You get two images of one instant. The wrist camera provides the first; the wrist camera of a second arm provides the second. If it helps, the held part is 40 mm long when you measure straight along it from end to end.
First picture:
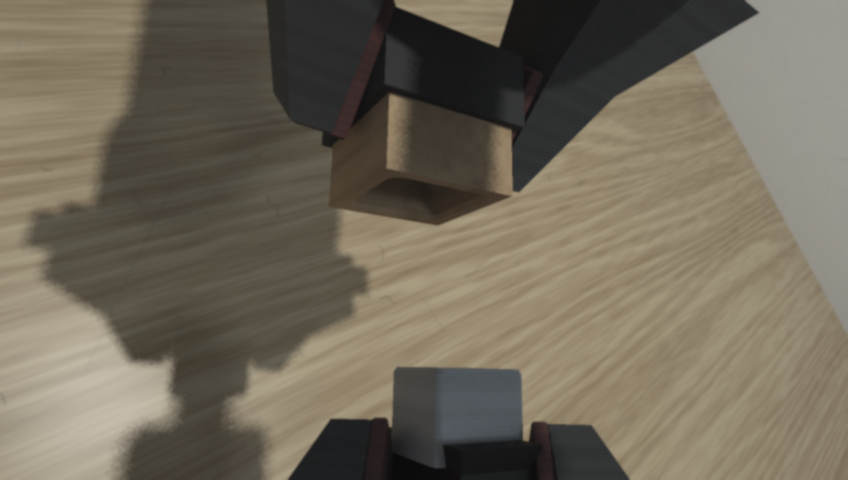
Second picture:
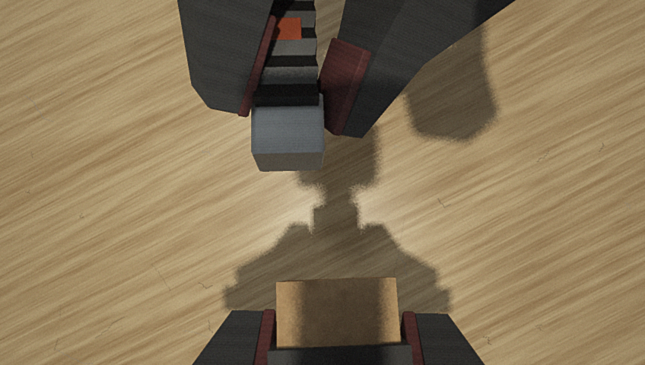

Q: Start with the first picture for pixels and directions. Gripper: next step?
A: Turn the held part 2° clockwise, as seen from its tail end. Shift the held part 7 mm left and 6 mm toward the camera. Then guide it straight in.
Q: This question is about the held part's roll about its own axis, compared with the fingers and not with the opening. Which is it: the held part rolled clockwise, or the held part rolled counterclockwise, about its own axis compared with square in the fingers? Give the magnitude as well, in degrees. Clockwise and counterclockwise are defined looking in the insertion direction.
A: clockwise, 32°
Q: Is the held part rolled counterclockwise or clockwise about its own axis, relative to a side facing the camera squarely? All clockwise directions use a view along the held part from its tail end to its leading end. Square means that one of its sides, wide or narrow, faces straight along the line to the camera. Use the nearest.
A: clockwise
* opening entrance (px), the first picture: (416, 201)
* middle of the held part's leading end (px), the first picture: (455, 368)
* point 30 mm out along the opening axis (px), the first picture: (412, 394)
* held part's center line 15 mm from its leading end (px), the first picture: (455, 467)
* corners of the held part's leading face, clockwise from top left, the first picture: (394, 366), (469, 367), (521, 369), (438, 368)
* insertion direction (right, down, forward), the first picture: [0.02, -0.97, 0.23]
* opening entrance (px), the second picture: (334, 279)
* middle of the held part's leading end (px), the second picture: (289, 162)
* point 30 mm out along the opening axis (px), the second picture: (327, 142)
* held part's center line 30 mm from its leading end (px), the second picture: (286, 44)
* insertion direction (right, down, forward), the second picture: [0.04, 0.97, -0.22]
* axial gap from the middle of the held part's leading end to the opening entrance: 26 mm
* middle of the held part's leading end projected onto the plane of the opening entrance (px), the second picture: (292, 280)
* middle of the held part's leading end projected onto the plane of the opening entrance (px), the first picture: (456, 212)
